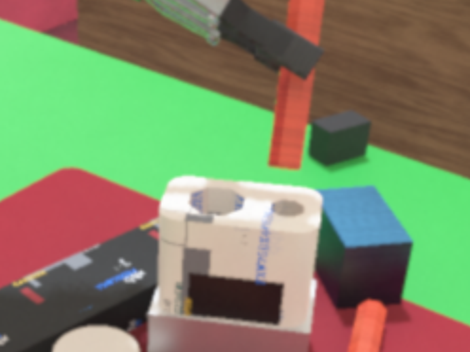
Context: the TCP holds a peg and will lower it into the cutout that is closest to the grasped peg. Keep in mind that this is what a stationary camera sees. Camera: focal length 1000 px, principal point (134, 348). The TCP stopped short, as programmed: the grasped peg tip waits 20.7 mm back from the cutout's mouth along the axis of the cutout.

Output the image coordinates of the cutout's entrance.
(287, 208)
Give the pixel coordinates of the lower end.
(283, 168)
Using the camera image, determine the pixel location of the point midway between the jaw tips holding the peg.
(312, 69)
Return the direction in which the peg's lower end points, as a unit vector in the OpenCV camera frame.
[-0.12, 0.98, 0.14]
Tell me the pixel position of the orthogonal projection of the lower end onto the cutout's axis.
(291, 167)
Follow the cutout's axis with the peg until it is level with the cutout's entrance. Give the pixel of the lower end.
(279, 209)
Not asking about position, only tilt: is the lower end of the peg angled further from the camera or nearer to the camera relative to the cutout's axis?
nearer
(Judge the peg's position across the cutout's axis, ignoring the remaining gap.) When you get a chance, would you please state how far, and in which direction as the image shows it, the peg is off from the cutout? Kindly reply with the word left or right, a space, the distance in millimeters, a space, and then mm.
left 3.5 mm
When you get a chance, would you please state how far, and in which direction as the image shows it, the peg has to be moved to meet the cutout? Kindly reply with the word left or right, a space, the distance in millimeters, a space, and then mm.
right 3.5 mm
